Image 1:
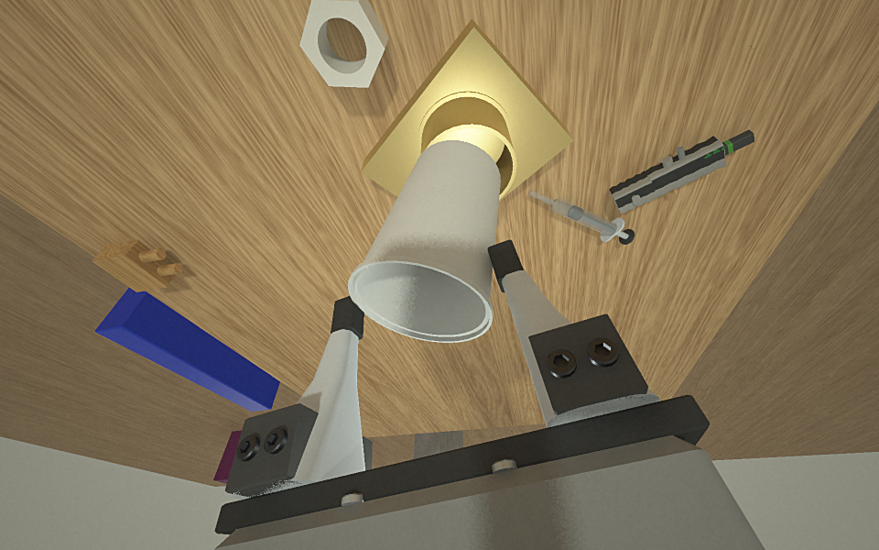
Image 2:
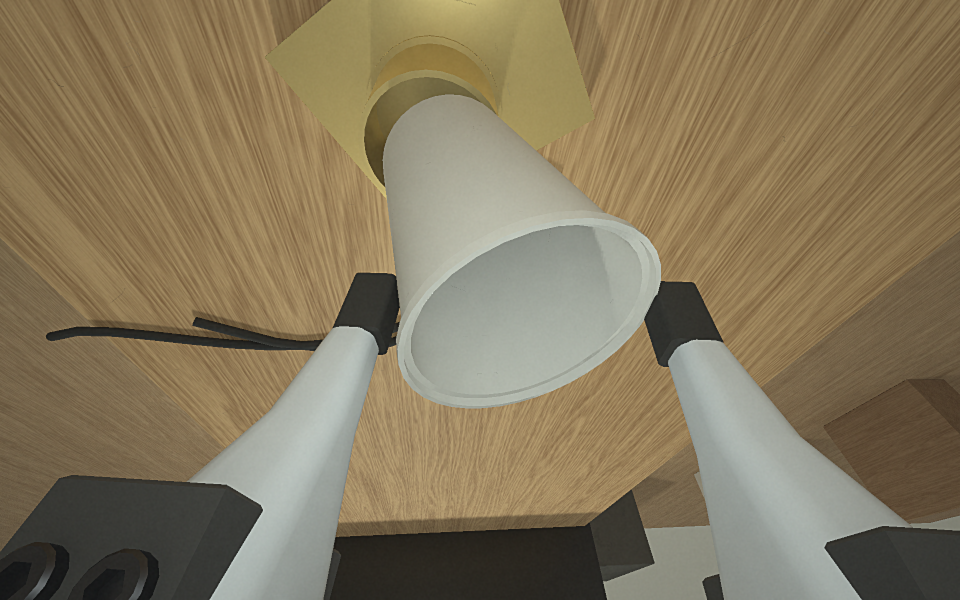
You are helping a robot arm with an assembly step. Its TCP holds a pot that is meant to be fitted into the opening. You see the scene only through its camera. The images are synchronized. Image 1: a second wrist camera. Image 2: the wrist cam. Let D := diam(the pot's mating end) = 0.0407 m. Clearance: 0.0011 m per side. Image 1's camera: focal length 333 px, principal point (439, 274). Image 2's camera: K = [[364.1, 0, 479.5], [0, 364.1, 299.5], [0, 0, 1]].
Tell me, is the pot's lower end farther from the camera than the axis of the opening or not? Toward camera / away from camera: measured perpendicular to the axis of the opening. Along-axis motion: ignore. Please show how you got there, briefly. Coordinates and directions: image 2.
Image 2: leading end at (448, 165), opening at (432, 151)
Image 1: leading end at (456, 180), opening at (467, 172)
Let g be the gap along the axis, d the offset away from image 2's camera, and s the offset to the right in image 2
s ≈ 5.3 mm
In image 2 it looks 3.3 mm out along the axis: 0.42 g + 0.91 d - 0.04 s = 3.3
In image 1 it looks 2.7 mm out along the axis: 0.53 g - 0.84 d + 0.07 s = 2.7
Solving: g = 6.1 mm, d = 1.1 mm
Answer: Yes

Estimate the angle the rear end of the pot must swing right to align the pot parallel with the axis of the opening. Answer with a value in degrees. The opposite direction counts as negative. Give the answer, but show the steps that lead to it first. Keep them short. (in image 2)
Leading end at (448, 165)
50 mm back along its center line: (499, 264)
If it were straight, that would be at (448, 271)
The difference has a component of 50.7 px right
At about 4.42 px/mm, that's 50.7 / 4.42 = 11.5 mm
Its rear end leans asin(11.5 / 50) = 13° that way, so its leading end points left
Answer: -13

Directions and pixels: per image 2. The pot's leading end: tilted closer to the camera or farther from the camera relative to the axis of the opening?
Farther

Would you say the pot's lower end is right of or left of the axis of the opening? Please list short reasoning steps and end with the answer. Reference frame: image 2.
Leading end at (448, 165), opening at (432, 151)
Gap along the axis ≈ 6.0 mm
Pushed straight in, it lands at (448, 156)
Its miss has a component of 16.4 px right
Scale that way ≈ 3.09 px/mm
Offset = 16.4 / 3.09 = 5.3 mm
Answer: Right

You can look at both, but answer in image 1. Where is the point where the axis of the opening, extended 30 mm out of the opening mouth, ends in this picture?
(471, 211)

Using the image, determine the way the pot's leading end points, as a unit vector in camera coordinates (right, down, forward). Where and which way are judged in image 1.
[0.22, -0.79, 0.58]

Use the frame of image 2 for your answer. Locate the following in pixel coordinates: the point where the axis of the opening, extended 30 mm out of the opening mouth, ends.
(428, 202)

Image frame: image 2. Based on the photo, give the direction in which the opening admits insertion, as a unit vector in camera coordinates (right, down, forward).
[-0.06, -0.73, 0.68]

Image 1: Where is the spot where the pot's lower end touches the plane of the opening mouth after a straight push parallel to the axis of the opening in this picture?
(456, 172)

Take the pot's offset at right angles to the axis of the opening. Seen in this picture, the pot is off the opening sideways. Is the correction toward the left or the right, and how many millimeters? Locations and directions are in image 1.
Toward the right, 5.4 mm
